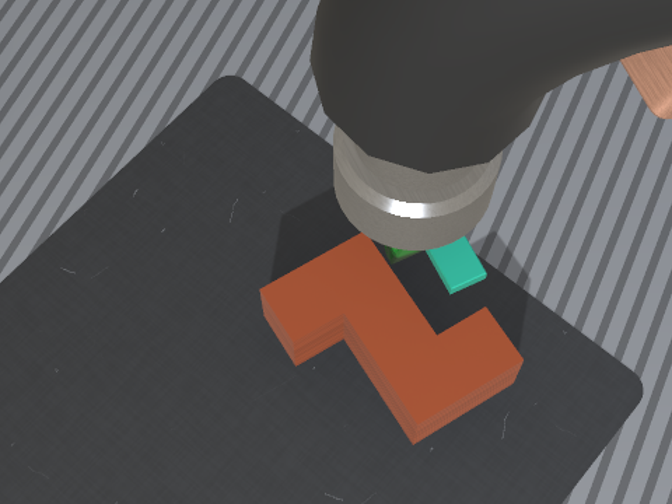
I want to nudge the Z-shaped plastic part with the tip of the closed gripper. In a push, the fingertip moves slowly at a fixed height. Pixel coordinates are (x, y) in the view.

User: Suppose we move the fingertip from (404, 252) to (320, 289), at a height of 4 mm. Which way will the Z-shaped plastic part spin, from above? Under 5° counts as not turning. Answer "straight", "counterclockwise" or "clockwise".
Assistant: counterclockwise
